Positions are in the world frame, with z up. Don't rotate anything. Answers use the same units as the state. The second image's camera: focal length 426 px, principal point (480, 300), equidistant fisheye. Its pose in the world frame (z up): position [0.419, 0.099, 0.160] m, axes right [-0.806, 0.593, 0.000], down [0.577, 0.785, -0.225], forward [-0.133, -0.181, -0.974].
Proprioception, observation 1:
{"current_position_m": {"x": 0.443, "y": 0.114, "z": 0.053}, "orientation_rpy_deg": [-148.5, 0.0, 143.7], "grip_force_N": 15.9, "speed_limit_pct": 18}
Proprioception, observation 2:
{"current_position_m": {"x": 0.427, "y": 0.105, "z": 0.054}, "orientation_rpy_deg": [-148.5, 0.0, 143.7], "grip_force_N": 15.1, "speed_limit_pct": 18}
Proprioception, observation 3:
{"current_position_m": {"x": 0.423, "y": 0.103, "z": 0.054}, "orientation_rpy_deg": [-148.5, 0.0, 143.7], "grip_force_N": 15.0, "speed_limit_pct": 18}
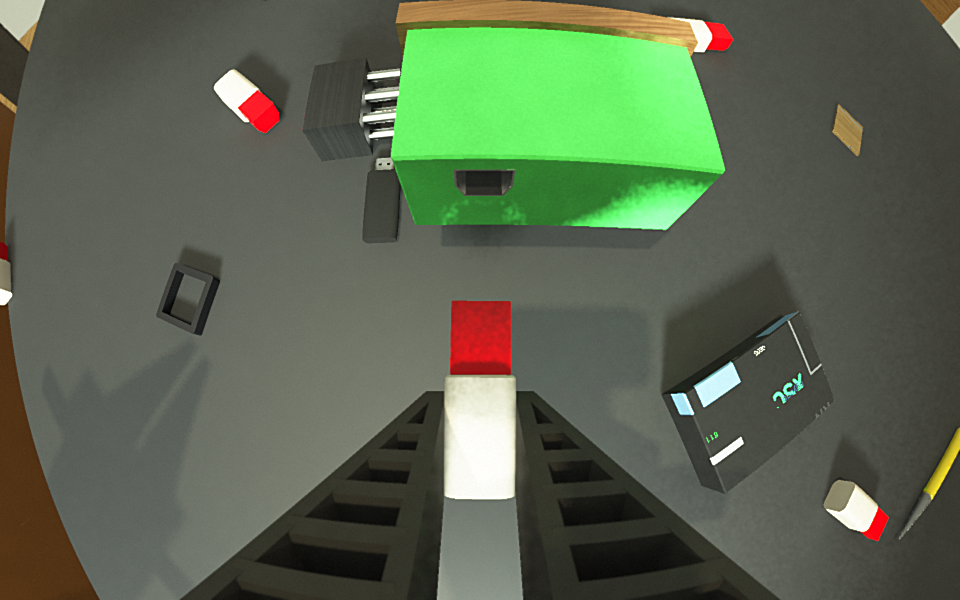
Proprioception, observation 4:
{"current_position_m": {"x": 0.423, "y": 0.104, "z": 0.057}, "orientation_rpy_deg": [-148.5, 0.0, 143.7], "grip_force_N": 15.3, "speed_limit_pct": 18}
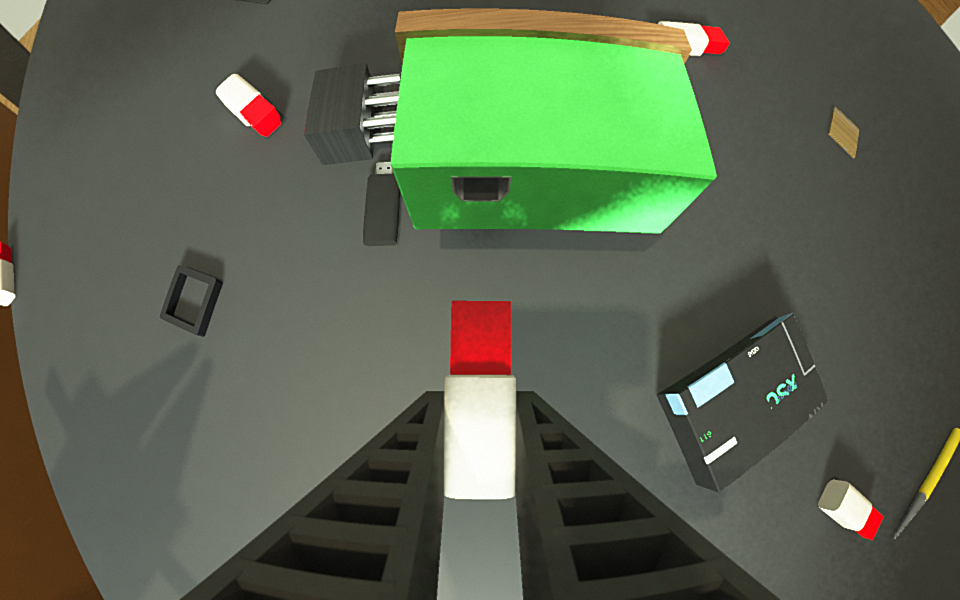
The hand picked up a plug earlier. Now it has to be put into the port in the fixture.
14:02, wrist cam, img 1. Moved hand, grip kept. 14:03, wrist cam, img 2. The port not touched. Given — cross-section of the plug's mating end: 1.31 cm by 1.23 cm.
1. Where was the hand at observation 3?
{"x": 0.423, "y": 0.103, "z": 0.054}
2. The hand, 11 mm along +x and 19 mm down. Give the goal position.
{"x": 0.434, "y": 0.104, "z": 0.038}
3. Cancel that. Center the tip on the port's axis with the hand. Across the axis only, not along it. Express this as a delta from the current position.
{"x": 0.000, "y": 0.000, "z": 0.000}
